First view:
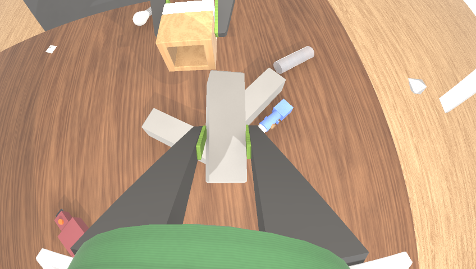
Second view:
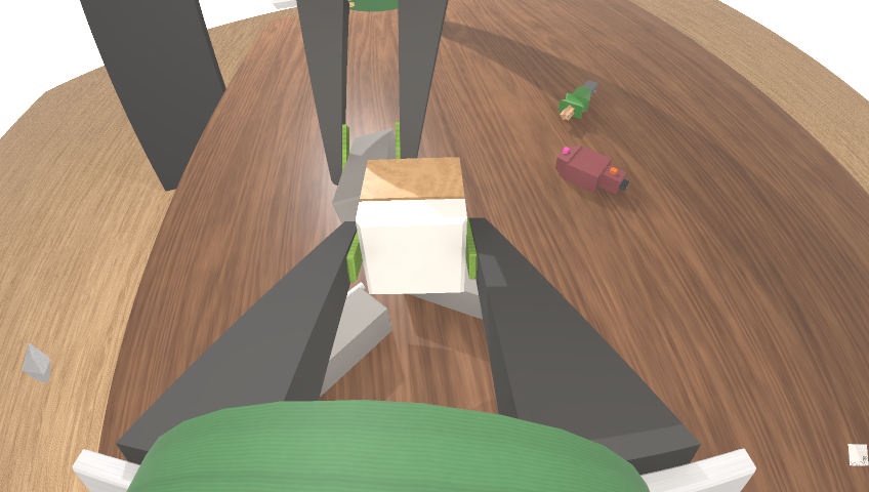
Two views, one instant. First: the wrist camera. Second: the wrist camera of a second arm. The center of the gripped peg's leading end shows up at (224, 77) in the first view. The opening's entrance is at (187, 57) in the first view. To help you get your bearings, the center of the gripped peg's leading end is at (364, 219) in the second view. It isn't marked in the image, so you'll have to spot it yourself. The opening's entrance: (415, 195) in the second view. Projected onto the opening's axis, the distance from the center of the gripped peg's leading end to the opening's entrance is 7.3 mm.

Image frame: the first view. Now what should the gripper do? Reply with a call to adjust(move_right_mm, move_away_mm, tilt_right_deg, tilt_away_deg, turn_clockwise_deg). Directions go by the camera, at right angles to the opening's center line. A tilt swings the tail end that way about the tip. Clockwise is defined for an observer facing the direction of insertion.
adjust(-27.3, -14.4, -1, -5, -13)

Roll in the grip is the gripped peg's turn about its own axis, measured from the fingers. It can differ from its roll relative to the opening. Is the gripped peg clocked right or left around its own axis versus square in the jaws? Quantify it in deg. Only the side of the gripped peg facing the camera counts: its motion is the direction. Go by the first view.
right, 13 degrees

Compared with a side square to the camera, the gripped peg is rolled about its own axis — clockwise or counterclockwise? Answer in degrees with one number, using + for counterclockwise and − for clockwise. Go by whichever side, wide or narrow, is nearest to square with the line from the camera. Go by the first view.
-10
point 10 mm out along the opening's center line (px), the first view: (186, 69)
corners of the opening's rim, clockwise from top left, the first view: (166, 48), (203, 45), (207, 65), (174, 67)
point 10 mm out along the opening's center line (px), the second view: (416, 181)
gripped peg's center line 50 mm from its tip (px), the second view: (374, 169)
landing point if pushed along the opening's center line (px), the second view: (362, 229)
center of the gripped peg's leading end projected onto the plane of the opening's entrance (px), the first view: (224, 69)

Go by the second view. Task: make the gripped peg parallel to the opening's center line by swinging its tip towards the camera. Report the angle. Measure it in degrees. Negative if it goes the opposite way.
-5
